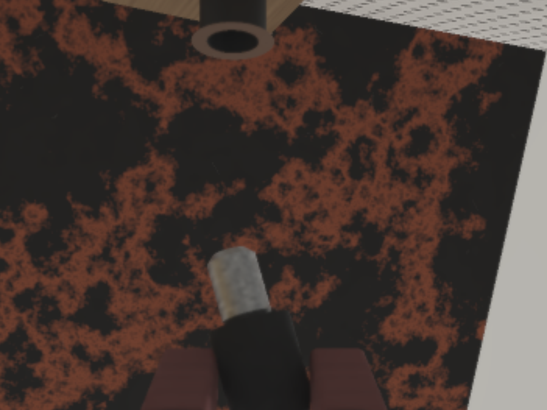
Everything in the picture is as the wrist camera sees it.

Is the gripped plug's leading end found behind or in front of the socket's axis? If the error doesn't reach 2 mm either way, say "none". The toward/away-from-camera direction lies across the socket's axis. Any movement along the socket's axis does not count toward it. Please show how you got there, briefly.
Tip at [229, 252], socket at [232, 41]
Gap along the axis ≈ 42.2 mm
Pushed straight in, it lands at [229, 38]
Its miss has a component of 3.2 px toward the viewer
Scale that way ≈ 2.32 px/mm
Offset = 3.2 / 2.32 = 1.4 mm
Final answer: none
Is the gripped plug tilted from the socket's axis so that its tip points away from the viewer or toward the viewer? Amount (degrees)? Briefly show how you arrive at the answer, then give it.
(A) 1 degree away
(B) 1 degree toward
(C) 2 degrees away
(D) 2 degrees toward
If it were straight, the gripped plug would be seen about 79° from end-on
It's seen about 77° from end-on
Its tail end leans 79 - 77 = 2° toward the viewer, so its tip points away from the viewer
Final answer: C
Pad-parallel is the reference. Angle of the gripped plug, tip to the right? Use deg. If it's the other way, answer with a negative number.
-16
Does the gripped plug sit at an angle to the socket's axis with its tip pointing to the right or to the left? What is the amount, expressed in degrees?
Left, 16 degrees
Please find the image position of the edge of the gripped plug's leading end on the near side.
[228, 248]
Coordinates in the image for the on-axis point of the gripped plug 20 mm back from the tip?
[257, 354]
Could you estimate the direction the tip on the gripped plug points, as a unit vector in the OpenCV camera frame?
[-0.27, -0.95, 0.13]
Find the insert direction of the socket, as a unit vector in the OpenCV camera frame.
[0.00, -0.99, 0.10]
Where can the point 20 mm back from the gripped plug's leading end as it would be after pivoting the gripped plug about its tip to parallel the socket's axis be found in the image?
[228, 358]
